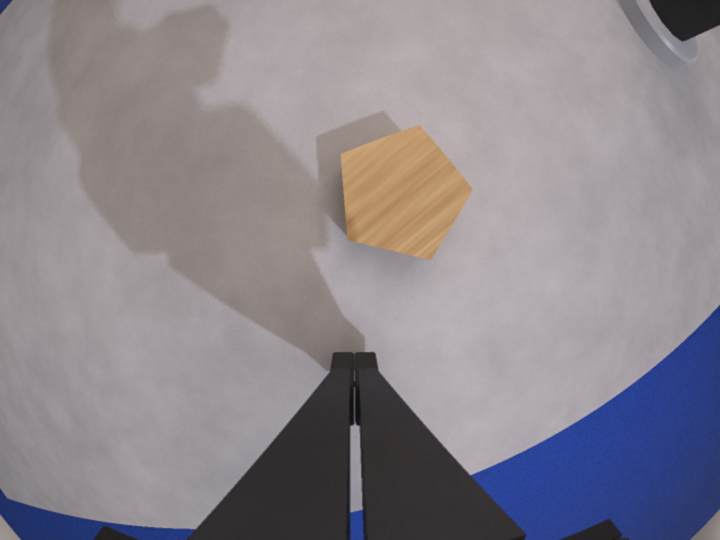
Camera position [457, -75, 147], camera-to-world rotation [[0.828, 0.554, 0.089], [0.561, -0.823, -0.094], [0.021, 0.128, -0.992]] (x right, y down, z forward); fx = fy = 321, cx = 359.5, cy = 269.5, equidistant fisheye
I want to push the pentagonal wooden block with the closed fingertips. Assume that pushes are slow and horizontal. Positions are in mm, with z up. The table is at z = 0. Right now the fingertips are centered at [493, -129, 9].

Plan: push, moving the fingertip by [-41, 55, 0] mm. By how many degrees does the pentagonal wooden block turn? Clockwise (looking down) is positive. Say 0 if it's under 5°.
26
